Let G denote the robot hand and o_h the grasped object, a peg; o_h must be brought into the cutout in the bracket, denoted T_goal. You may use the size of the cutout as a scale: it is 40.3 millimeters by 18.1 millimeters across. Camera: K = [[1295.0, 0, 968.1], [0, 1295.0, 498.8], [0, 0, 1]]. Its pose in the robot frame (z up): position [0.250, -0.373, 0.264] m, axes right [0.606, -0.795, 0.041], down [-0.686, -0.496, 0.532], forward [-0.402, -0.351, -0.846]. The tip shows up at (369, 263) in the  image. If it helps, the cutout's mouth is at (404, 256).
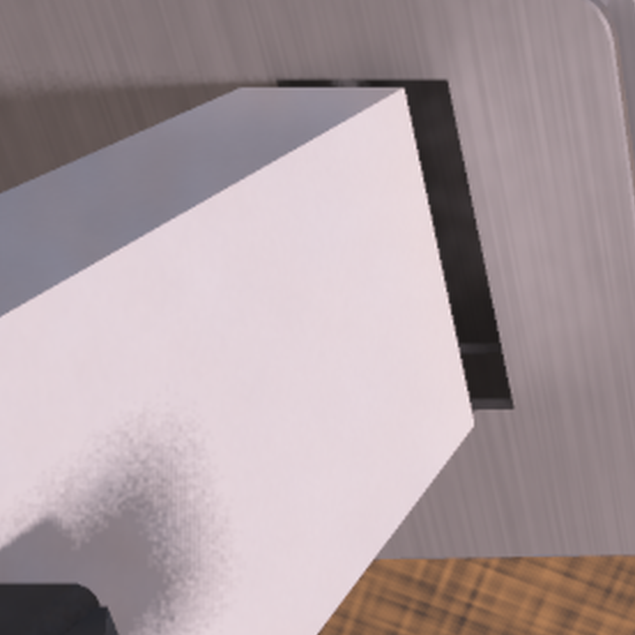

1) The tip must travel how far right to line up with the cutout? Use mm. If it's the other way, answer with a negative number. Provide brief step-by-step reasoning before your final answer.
Tip at (369, 263), cutout at (404, 256)
Gap along the axis ≈ 3.4 mm
Pushed straight in, it lands at (380, 252)
Its miss has a component of 23.0 px left
Scale that way ≈ 8.8 px/mm
Offset = 23.0 / 8.8 = 2.6 mm
Answer: +2.6

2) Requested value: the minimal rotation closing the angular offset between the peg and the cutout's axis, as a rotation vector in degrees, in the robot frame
[4, -1, 0]

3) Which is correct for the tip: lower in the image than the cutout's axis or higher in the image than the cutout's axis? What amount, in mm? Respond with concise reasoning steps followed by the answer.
Tip at (369, 263), cutout at (404, 256)
Gap along the axis ≈ 3.4 mm
Pushed straight in, it lands at (380, 252)
Its miss has a component of 4.3 px up in the image
Scale that way ≈ 8.46 px/mm
Offset = 4.3 / 8.46 = 0.5 mm
Answer: Higher, 0.5 mm

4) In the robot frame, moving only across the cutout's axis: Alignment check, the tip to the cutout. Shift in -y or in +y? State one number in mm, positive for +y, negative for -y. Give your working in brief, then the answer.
Move right ≈ 2.6 mm, along [0.61, -0.80, 0.00]
Move down in the image ≈ 0.5 mm, along [-0.80, -0.61, 0.00]
y: 2.6 × -0.8 + 0.5 × -0.61 = -2.4 mm
Answer: -2.4

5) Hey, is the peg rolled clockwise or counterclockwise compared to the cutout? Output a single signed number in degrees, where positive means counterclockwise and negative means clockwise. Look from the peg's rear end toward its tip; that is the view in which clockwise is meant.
0

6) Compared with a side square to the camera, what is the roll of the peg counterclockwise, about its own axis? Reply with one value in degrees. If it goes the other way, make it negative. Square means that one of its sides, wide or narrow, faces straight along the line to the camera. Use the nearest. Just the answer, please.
-36

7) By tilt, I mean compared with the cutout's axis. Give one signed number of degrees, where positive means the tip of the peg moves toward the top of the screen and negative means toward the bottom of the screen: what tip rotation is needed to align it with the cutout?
3

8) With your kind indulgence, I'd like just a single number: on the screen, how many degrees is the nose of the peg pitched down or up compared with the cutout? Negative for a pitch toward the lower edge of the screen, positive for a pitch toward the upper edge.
-3°

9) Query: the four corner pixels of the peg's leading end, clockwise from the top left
(260, 96), (399, 96), (466, 411), (343, 411)

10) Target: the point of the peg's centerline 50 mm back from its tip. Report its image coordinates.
(115, 474)

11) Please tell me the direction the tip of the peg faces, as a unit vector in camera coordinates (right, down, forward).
[0.00, -0.49, 0.87]

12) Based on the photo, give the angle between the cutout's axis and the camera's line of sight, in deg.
30°

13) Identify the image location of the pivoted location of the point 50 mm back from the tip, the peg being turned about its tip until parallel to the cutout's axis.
(152, 499)
